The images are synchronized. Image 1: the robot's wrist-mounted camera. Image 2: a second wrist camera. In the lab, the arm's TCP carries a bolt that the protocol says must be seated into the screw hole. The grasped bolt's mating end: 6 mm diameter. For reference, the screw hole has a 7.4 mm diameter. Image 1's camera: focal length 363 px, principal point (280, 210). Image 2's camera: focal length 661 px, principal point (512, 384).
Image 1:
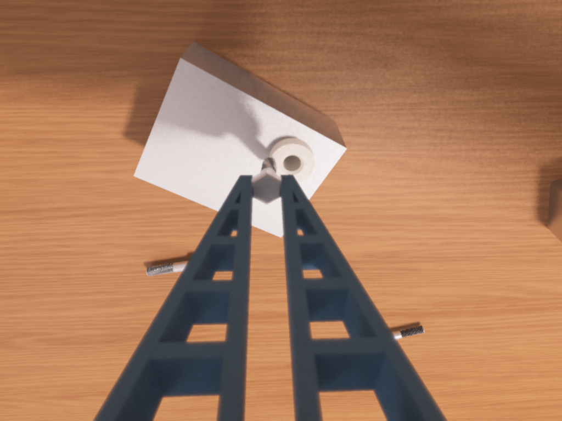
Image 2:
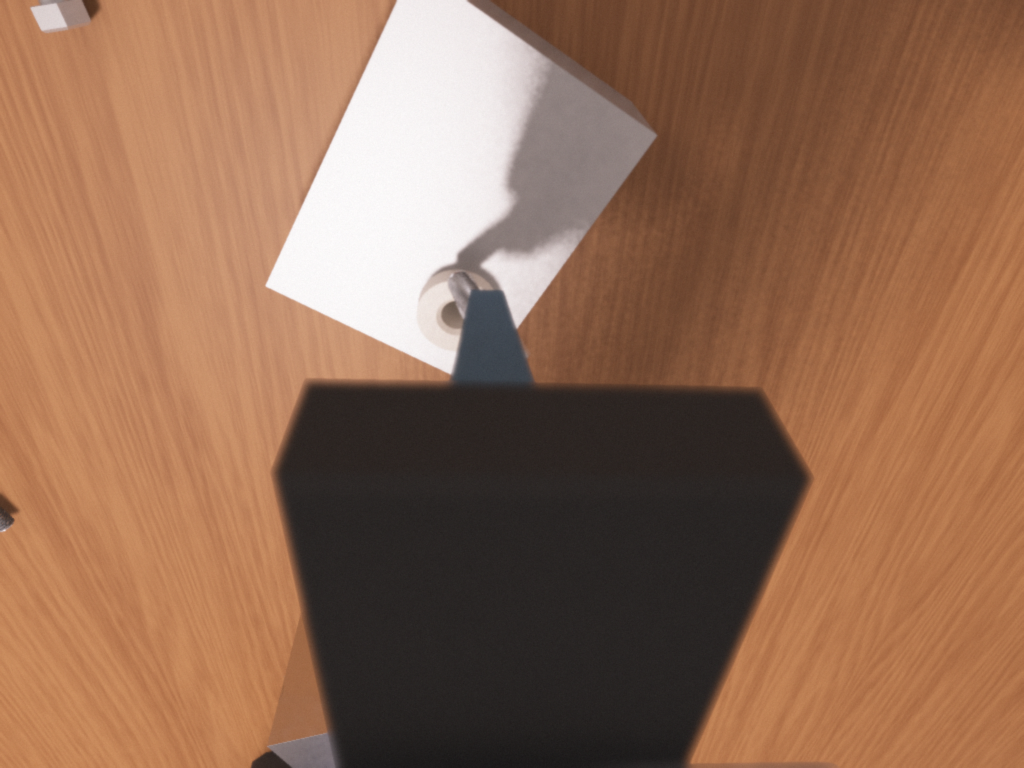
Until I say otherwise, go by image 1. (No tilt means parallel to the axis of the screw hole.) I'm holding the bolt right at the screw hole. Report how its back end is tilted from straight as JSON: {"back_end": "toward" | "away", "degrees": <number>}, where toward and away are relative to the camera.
{"back_end": "toward", "degrees": 15}

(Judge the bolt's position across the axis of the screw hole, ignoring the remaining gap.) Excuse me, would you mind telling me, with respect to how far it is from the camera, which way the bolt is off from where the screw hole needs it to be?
Too near the camera

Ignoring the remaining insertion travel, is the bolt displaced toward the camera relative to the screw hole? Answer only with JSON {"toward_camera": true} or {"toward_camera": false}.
{"toward_camera": true}

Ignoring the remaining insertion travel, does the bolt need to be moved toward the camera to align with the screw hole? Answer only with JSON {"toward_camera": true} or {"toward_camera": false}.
{"toward_camera": false}

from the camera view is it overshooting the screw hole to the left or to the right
to the left

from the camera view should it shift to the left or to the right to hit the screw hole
to the right

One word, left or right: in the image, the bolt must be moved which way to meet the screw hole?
right
